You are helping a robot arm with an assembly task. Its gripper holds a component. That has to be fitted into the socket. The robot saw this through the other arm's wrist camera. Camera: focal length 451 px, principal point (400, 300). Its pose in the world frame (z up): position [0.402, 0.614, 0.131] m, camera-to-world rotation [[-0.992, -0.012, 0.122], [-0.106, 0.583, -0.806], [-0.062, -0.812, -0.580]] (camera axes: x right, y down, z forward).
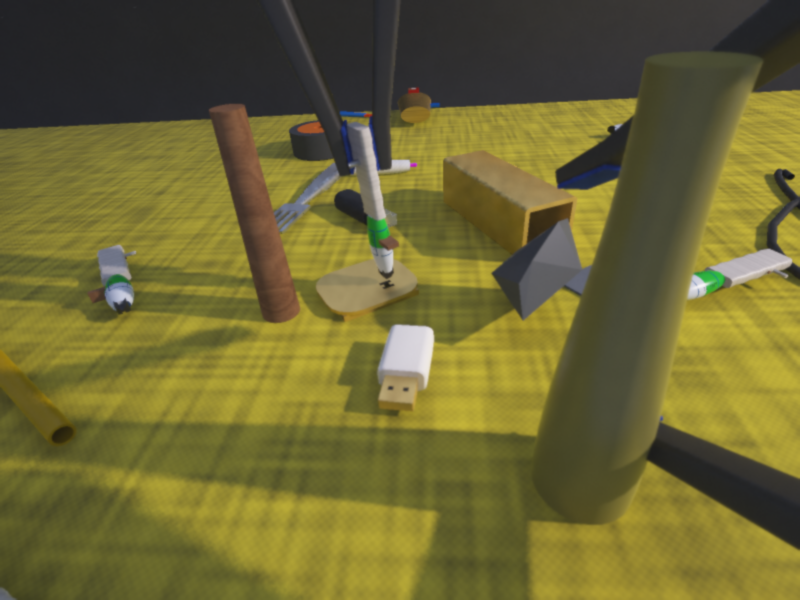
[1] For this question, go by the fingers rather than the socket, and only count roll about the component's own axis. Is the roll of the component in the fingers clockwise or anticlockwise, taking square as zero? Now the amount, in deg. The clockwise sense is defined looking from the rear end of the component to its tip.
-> Unclear from this view: somewhere between 20.0° anticlockwise and 59.0° anticlockwise. I'd look again from closer, or from another side.
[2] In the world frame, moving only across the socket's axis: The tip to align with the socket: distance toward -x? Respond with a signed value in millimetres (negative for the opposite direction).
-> -0.3
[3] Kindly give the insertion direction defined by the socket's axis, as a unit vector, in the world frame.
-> [0.00, 0.00, -1.00]
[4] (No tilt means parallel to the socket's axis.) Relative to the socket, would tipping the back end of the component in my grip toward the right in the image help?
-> Yes
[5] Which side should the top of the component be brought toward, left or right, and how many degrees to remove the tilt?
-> Right, 4.8°
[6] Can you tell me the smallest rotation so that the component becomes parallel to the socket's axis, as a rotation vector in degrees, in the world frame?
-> [3, -4, 0]
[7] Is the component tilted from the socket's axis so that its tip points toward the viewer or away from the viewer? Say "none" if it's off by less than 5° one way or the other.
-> none
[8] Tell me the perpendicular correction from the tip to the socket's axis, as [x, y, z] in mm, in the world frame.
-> [0.3, 1.5, 0.0]
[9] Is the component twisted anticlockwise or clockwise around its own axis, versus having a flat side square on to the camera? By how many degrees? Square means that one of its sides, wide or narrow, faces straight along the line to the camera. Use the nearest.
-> Unclear from this view: probably between 1.0° anticlockwise and 40.0° anticlockwise. I'd look again from closer, or from another side.
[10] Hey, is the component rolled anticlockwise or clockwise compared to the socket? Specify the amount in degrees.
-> Unclear from this view: somewhere between 11.0° clockwise and 27.0° anticlockwise. A closer look or another angle would help.
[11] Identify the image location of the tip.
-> (387, 277)
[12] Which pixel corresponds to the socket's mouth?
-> (386, 284)
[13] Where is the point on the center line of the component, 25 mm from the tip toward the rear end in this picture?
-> (378, 230)
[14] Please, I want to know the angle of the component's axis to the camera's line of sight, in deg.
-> 55.7
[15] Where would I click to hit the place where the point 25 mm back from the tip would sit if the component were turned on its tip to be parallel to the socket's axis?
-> (382, 229)
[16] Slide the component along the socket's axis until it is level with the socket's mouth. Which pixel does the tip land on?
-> (387, 282)
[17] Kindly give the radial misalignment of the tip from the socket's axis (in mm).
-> 1.5
